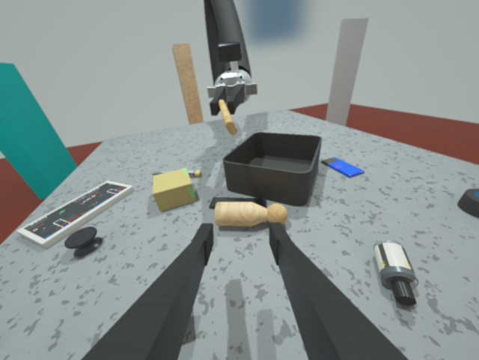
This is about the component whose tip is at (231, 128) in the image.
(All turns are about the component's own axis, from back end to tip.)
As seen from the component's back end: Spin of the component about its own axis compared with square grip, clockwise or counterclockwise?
Clockwise
